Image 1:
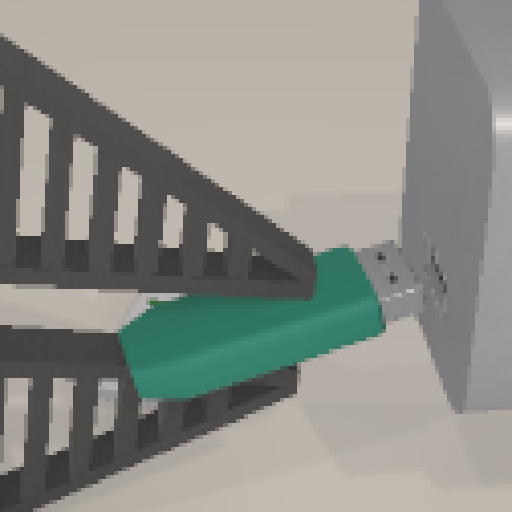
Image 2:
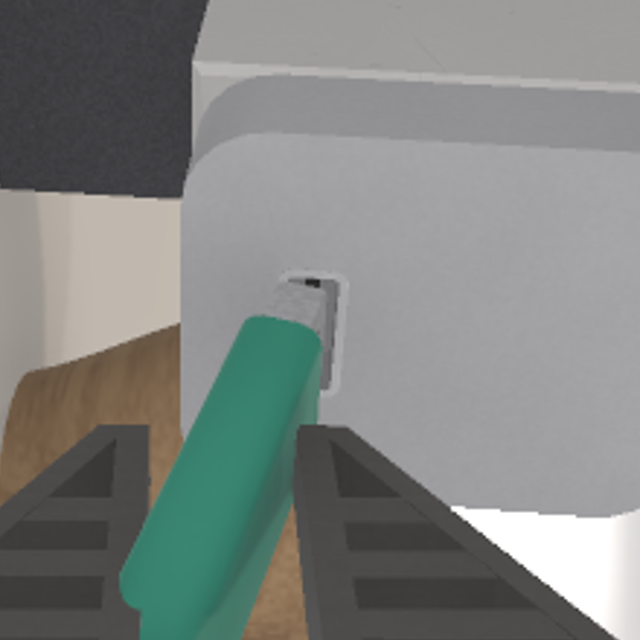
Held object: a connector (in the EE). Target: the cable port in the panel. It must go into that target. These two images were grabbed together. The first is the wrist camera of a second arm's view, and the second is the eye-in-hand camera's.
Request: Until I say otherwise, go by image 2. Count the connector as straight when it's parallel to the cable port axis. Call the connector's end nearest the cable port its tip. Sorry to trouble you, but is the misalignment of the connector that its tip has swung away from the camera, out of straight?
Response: No
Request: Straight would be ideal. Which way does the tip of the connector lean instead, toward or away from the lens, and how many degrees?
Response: Toward the lens, 6°
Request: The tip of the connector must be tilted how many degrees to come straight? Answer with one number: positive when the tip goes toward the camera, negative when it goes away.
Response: -6°
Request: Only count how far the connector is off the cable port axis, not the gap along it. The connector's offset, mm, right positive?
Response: -1 mm
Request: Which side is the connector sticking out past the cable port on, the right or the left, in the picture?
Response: left
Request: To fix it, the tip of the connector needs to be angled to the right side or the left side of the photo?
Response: It needs to be angled to the left side.
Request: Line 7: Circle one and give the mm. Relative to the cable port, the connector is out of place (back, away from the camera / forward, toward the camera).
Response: Forward, toward the camera, 2 mm
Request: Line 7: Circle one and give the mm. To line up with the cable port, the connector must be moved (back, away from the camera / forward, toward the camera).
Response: Back, away from the camera, 2 mm
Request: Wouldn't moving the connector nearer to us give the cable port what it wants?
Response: No
